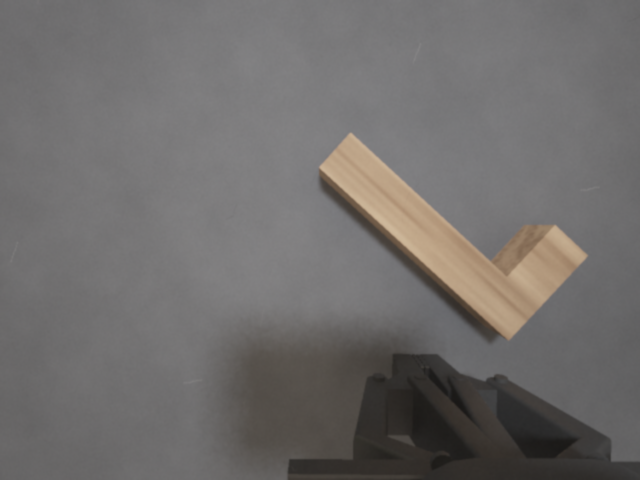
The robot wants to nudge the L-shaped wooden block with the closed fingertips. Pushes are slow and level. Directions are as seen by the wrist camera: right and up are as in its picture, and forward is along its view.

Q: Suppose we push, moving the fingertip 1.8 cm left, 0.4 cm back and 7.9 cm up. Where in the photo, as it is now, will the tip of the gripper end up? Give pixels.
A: (376, 195)

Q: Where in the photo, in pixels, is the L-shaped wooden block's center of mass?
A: (446, 242)

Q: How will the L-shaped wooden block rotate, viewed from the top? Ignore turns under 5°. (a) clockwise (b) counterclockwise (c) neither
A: a
